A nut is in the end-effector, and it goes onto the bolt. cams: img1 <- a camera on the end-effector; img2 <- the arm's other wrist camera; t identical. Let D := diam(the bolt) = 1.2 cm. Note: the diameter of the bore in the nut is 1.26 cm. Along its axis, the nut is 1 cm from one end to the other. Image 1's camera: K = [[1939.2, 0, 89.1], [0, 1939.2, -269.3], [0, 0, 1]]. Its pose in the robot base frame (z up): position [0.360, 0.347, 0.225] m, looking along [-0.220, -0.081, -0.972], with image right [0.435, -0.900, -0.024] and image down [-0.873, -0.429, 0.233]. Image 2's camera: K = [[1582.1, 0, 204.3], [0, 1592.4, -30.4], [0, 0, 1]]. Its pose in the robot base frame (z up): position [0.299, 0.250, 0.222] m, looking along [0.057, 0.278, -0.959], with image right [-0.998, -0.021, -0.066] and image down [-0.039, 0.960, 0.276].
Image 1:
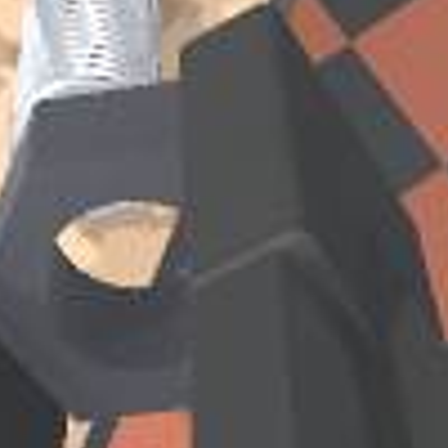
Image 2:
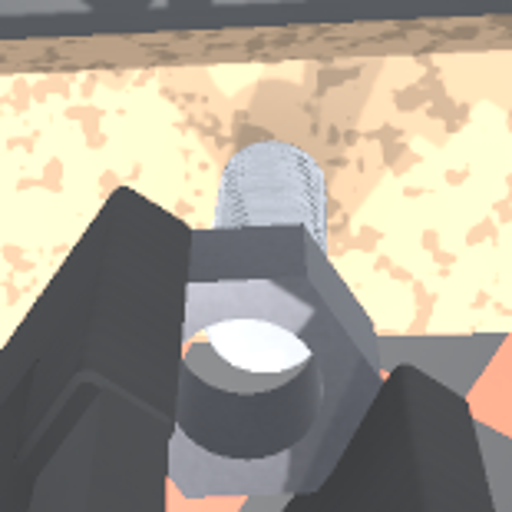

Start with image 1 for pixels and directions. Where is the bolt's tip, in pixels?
(83, 151)
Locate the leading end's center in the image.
(136, 209)
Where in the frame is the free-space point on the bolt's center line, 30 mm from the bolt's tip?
(70, 371)
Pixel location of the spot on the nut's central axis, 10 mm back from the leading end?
(135, 285)
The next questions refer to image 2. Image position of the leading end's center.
(245, 328)
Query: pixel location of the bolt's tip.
(264, 318)
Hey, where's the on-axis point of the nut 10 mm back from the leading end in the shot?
(244, 389)
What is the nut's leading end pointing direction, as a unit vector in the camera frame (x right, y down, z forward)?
[0.03, -0.27, 0.96]
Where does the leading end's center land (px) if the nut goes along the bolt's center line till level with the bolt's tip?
(249, 281)
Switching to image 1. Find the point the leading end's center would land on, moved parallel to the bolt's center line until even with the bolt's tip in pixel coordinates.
(136, 154)
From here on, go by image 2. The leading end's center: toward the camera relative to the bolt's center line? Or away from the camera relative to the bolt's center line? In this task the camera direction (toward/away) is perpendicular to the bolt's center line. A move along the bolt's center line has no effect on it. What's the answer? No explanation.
toward
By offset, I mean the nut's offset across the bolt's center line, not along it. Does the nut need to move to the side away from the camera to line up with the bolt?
Yes
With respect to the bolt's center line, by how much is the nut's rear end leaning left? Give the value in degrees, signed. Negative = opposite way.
-2
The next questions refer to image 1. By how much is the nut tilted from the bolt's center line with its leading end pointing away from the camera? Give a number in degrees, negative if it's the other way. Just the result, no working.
-2
